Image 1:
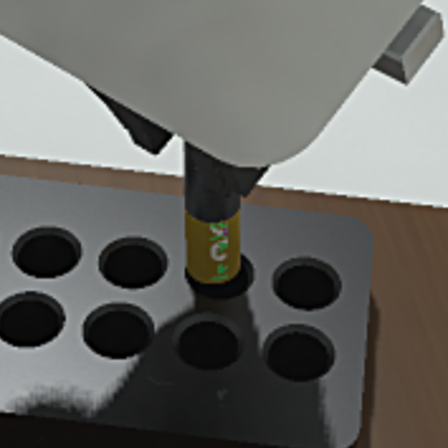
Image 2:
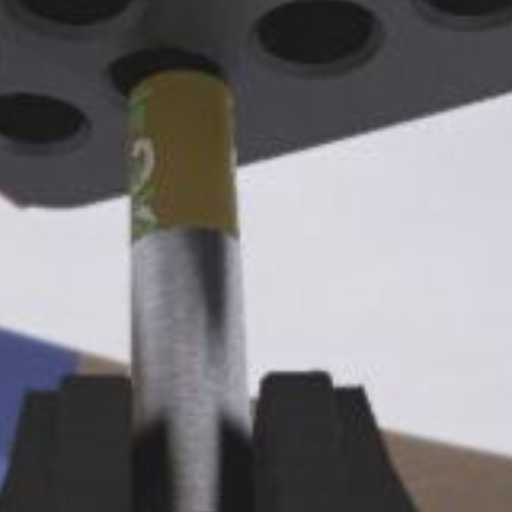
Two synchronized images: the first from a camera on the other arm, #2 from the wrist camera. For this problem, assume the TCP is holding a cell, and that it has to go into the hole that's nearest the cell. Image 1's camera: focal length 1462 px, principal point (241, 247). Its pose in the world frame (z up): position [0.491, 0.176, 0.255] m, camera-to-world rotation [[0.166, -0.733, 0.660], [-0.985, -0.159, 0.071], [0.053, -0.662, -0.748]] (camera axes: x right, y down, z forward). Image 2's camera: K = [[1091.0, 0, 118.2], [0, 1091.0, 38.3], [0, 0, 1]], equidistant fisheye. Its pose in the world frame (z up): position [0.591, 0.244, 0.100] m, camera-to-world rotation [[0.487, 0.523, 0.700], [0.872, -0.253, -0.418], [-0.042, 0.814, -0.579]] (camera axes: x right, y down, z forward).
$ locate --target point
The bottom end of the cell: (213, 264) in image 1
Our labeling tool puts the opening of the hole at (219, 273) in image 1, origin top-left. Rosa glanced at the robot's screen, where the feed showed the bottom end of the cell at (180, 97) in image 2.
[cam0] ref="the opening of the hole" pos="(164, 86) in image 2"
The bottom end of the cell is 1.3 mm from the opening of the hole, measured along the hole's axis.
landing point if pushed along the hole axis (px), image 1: (212, 269)
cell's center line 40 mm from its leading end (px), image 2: (192, 485)
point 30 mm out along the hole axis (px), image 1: (226, 164)
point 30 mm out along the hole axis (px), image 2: (157, 365)
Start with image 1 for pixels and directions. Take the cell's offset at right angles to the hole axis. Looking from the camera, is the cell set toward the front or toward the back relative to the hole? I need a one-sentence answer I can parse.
It is set toward the back.
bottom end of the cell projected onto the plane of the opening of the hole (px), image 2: (180, 86)
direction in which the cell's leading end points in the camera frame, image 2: [0.00, -0.80, 0.59]
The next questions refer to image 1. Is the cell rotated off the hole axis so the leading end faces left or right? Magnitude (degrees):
right, 3 degrees
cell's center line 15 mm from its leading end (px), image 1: (212, 211)
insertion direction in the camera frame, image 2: [0.04, -0.81, 0.58]
